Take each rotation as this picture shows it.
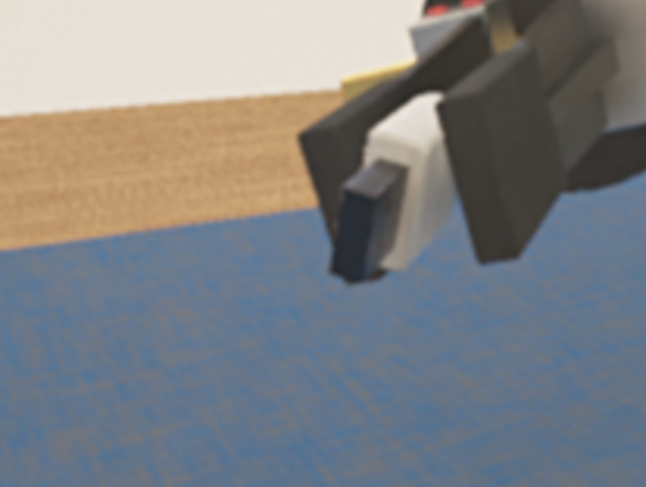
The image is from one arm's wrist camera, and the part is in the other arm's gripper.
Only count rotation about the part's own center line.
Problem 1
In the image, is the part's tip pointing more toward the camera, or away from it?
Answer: Toward
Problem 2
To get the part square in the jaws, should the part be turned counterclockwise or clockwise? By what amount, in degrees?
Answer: Counterclockwise, 28°
